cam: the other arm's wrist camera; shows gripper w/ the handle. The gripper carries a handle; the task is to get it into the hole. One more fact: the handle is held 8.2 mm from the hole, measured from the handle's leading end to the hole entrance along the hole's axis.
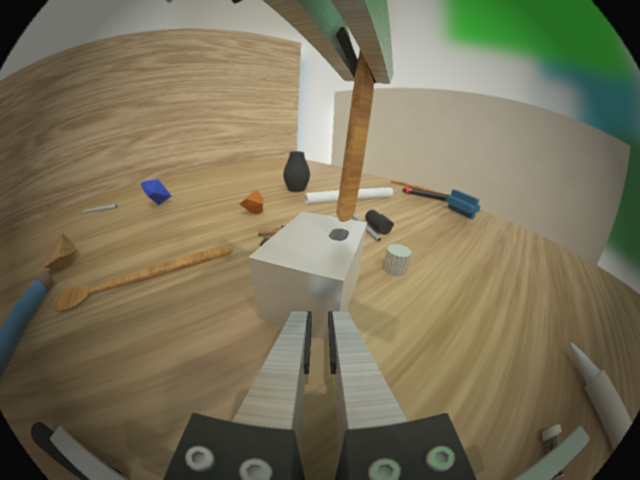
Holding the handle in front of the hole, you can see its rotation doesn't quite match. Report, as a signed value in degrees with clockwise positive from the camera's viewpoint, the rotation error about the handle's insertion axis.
+30 degrees
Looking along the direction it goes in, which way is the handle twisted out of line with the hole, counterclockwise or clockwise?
It's twisted 30° clockwise out of line.
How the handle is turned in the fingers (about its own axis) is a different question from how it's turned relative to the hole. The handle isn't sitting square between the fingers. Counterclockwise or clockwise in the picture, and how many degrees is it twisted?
Clockwise, 17°
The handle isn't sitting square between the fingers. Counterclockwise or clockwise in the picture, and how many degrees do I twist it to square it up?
Counterclockwise, 17°
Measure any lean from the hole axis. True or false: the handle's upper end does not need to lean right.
true
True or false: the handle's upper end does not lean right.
false
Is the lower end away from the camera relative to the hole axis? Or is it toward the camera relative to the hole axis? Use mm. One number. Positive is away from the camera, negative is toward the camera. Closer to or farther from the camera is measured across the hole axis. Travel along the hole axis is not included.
-0.4
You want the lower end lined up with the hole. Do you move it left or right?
left
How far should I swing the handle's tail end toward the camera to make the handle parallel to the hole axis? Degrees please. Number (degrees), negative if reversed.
0
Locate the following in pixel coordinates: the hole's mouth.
(339, 234)
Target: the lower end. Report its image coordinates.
(344, 219)
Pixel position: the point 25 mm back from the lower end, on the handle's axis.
(352, 169)
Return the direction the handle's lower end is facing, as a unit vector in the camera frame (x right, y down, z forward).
[-0.11, 0.87, 0.47]
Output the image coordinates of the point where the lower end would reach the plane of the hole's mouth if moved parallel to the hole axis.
(342, 234)
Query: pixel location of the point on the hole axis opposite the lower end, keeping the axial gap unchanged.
(340, 219)
